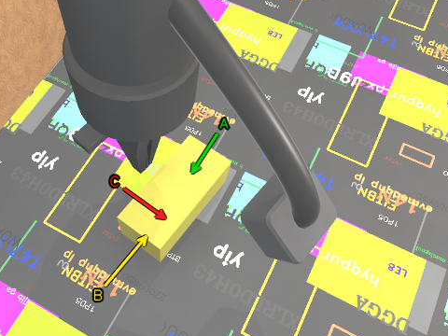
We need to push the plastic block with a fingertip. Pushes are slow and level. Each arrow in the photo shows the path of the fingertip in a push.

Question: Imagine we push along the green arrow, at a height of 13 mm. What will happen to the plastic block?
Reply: It slides along with almost no turn.
